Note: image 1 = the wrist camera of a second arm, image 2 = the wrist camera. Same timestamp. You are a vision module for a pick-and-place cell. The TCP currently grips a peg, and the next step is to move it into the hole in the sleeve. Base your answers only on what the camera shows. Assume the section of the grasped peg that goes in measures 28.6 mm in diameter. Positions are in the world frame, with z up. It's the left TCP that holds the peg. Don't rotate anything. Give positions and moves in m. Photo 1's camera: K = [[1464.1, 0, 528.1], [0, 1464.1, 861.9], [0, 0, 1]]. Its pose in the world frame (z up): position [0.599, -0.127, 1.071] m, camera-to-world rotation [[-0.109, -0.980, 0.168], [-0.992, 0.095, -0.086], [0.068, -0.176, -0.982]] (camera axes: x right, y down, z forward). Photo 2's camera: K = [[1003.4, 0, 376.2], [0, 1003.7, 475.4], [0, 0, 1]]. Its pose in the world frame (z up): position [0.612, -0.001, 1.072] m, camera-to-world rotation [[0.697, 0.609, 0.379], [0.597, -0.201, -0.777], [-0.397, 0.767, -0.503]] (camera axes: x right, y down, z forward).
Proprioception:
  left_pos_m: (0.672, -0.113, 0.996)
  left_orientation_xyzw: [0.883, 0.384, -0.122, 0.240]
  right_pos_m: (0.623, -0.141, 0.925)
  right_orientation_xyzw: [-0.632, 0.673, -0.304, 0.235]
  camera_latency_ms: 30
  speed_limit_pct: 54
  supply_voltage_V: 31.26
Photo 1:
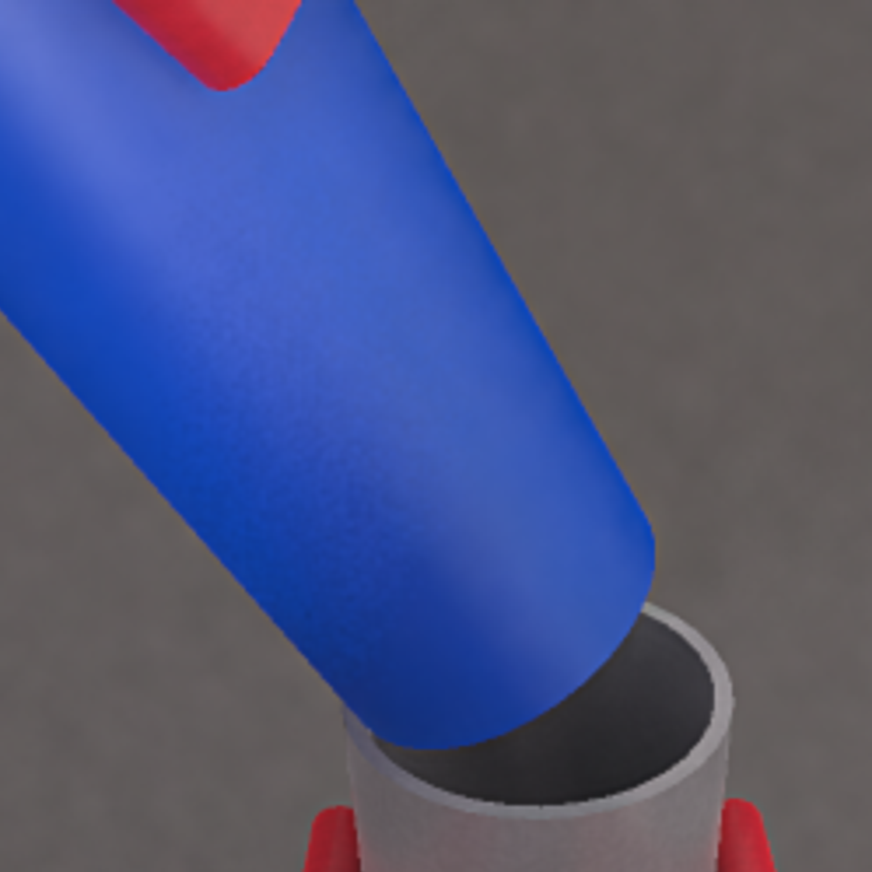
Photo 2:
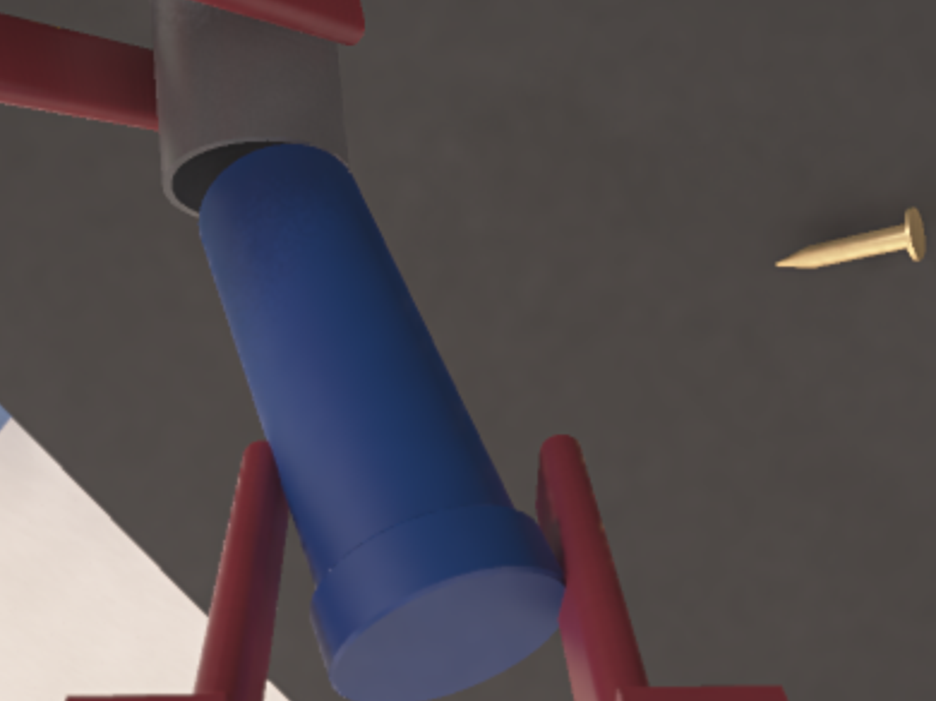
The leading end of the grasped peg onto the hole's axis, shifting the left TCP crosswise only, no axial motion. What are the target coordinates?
(0.670, -0.116, 0.997)
